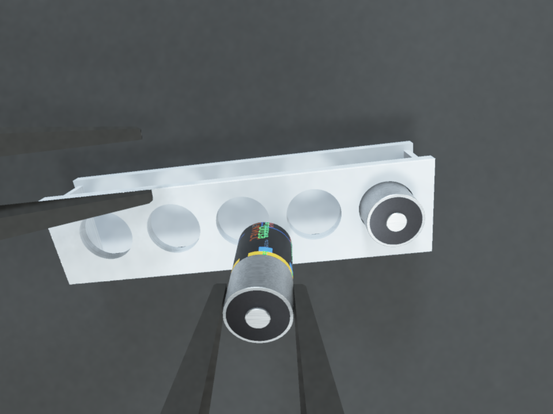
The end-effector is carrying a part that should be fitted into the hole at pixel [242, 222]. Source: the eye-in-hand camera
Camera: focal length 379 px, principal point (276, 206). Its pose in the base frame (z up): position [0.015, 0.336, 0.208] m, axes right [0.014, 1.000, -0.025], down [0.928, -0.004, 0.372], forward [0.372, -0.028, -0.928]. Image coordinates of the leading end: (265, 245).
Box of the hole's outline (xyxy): [215, 196, 270, 246]
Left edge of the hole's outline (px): (216, 217)
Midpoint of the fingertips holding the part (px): (259, 287)
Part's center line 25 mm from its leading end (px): (262, 276)
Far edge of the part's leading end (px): (260, 267)
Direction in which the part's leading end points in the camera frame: [0.03, -0.42, 0.91]
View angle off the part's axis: 31.1°
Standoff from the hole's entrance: 10.7 mm
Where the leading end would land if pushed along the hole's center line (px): (266, 235)
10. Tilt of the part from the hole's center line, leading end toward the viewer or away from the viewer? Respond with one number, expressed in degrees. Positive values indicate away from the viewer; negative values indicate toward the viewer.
-3.2
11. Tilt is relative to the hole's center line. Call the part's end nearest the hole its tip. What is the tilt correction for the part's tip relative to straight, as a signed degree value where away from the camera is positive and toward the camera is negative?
+3.2°
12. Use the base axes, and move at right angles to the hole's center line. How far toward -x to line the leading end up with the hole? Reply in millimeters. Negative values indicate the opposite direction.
7.7
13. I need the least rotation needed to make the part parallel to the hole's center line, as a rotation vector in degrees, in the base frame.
[0, -3, 0]
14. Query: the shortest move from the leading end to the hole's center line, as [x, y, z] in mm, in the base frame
[-7.7, -11.5, 0.0]
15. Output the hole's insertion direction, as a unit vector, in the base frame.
[0.00, 0.00, -1.00]
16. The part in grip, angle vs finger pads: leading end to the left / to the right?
Right
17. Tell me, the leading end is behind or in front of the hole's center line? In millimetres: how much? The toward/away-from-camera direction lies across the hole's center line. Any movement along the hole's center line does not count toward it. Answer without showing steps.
5.2 mm behind
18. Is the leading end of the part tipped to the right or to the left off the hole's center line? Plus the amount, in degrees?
0.5° left
